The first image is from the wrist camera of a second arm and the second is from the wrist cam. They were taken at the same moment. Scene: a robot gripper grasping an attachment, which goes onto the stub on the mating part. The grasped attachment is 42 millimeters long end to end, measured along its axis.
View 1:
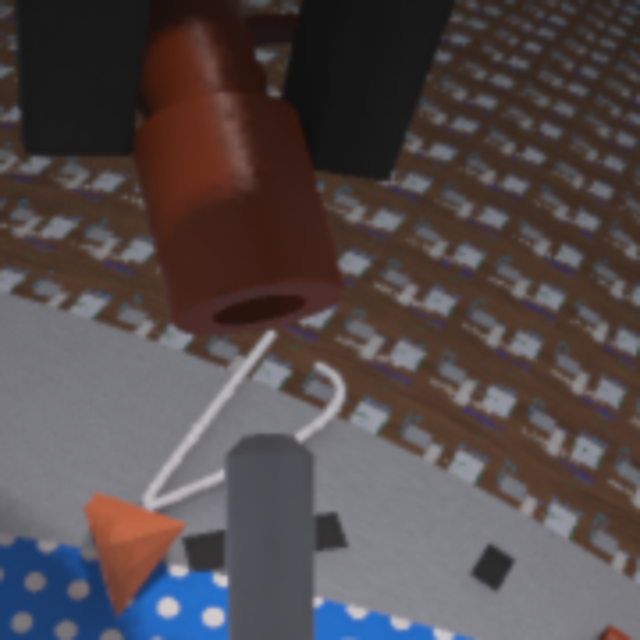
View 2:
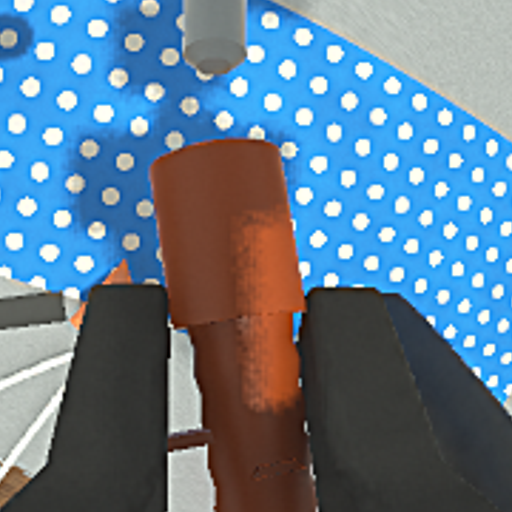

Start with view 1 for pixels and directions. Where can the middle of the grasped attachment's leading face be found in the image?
(259, 310)

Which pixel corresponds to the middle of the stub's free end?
(268, 435)

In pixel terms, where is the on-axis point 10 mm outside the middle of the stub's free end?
(266, 324)

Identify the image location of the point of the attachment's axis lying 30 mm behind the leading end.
(187, 45)

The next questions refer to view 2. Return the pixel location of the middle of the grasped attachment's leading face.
(214, 158)

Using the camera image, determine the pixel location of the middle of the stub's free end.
(214, 67)

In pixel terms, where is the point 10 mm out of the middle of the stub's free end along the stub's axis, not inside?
(214, 140)

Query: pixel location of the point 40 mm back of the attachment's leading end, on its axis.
(266, 504)

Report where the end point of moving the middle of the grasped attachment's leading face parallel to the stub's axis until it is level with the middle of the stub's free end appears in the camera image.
(214, 73)

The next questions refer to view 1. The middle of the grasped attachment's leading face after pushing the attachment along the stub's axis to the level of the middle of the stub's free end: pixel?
(262, 436)

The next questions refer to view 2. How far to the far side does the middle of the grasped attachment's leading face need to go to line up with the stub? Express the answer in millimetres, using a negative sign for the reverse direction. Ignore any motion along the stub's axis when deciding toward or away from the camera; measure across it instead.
-1.6

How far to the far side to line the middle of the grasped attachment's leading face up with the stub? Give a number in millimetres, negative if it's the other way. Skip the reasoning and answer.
-1.6

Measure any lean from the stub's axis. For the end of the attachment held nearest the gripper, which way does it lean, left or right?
right

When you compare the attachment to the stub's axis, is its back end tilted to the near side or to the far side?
far side

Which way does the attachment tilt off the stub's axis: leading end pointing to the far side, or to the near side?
near side
